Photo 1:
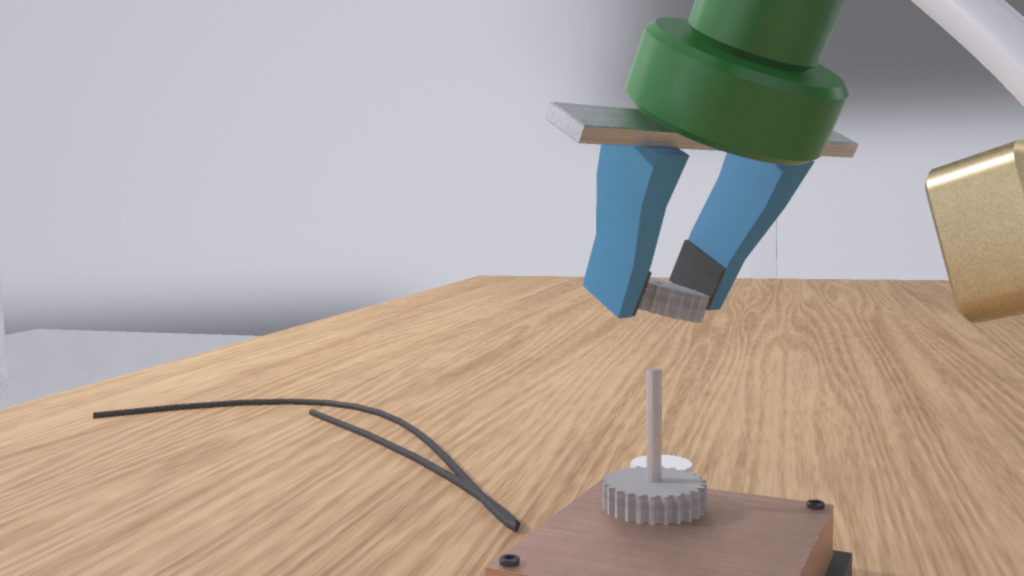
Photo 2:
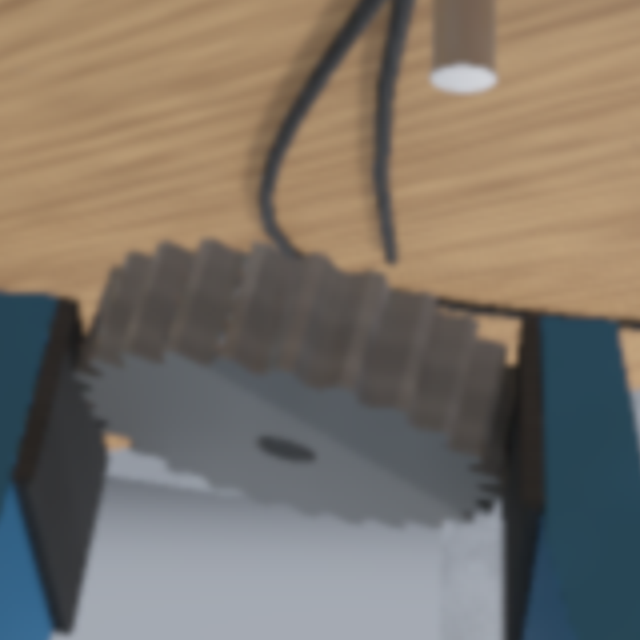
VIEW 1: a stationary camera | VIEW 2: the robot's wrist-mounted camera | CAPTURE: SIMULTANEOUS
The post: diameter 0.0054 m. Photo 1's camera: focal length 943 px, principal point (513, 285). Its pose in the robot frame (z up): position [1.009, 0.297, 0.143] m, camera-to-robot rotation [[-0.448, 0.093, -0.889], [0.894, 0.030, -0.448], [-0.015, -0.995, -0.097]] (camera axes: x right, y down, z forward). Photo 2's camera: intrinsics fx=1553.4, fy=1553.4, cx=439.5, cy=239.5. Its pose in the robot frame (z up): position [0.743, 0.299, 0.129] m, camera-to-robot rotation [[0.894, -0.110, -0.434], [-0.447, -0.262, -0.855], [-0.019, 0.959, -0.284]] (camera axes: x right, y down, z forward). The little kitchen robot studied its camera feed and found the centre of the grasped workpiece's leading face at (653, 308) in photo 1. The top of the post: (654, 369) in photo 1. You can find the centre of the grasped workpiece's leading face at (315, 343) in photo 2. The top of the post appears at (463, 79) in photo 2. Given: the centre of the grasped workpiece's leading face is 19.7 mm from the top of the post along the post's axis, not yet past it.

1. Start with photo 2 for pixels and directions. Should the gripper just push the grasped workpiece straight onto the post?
No. Tilt the grasped workpiece's back end 12.3° right and 9.7° farther from the camera, pivoting on its leading end. Shift the grasped workpiece 11.8 mm right and 13.1 mm closer to the camera. Then guide it straight on.
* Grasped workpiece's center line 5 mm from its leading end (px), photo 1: (657, 295)
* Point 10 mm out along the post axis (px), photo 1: (654, 341)
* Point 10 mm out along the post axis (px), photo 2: (461, 194)
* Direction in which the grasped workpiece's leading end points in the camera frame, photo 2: [0.23, -0.87, 0.44]
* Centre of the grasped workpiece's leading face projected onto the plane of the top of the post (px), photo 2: (324, 130)
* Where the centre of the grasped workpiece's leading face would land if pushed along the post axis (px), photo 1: (653, 360)
